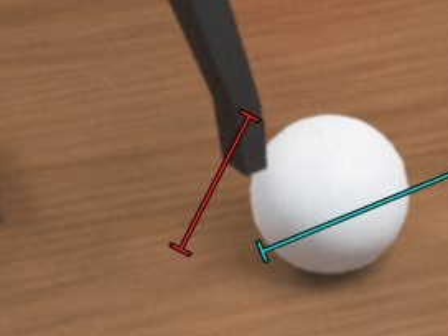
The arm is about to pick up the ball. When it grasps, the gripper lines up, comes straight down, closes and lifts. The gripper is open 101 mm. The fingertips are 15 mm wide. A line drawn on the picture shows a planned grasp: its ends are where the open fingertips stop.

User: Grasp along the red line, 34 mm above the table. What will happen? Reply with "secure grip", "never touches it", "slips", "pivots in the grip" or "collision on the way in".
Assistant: never touches it
